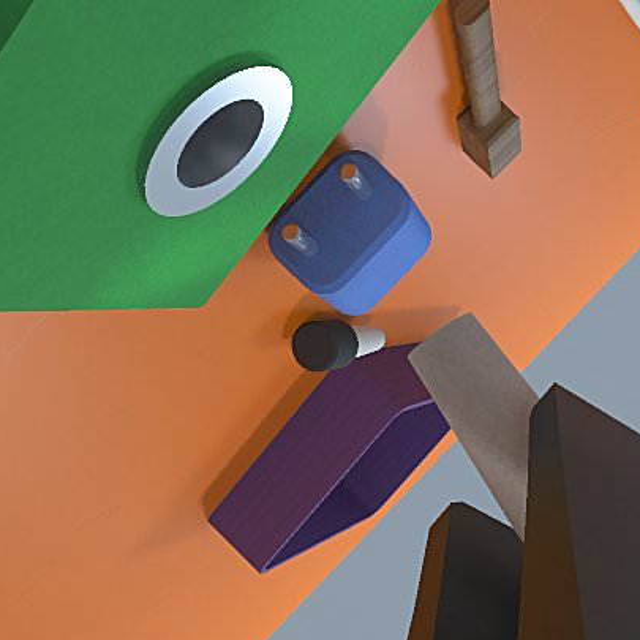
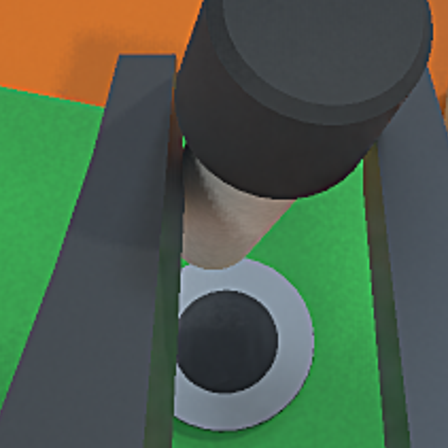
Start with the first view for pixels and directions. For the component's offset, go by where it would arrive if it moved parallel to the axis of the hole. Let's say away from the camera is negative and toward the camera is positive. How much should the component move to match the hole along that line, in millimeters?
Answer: +3 mm
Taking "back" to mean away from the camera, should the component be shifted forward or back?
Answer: forward
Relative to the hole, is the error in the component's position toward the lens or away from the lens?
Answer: Away from the lens
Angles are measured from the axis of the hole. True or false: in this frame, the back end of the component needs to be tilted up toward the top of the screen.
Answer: True
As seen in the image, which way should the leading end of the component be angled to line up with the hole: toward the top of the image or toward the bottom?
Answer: bottom
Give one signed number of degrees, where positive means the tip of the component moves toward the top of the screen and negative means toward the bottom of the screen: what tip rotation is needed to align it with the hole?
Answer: -10.8
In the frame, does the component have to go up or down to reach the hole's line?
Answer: It has to go down in the frame.
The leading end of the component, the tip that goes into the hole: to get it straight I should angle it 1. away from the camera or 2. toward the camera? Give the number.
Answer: 1
